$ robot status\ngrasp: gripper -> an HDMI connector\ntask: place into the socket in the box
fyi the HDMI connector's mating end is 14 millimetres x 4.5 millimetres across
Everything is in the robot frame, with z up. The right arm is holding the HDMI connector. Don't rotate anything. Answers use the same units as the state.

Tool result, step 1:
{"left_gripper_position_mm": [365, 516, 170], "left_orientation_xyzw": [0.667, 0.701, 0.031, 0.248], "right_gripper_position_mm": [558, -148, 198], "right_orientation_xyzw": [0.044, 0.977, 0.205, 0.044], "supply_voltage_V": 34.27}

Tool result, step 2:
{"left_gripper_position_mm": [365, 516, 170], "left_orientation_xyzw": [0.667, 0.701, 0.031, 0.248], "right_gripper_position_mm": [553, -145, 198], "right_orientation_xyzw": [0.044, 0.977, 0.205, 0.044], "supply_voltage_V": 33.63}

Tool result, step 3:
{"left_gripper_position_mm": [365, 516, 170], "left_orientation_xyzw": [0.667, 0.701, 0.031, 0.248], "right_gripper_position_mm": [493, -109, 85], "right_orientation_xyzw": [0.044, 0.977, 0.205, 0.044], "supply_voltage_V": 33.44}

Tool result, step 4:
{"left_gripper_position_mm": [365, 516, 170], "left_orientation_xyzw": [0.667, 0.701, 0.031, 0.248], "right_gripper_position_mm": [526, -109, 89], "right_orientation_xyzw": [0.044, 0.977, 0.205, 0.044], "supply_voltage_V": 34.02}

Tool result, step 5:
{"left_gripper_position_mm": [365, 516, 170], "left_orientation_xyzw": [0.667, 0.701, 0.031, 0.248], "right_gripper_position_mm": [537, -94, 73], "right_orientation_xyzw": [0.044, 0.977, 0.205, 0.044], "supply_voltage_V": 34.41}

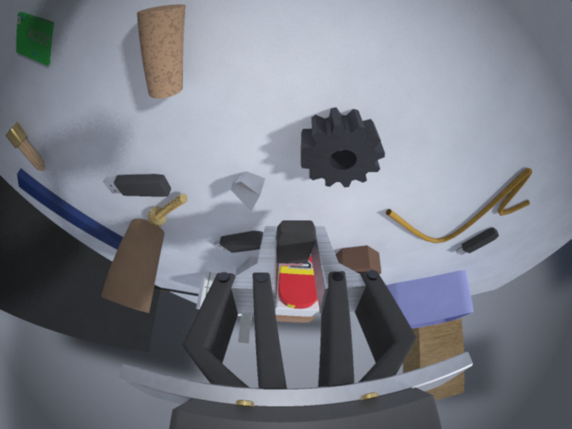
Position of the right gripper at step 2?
[553, -145, 198]
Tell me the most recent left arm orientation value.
[0.667, 0.701, 0.031, 0.248]
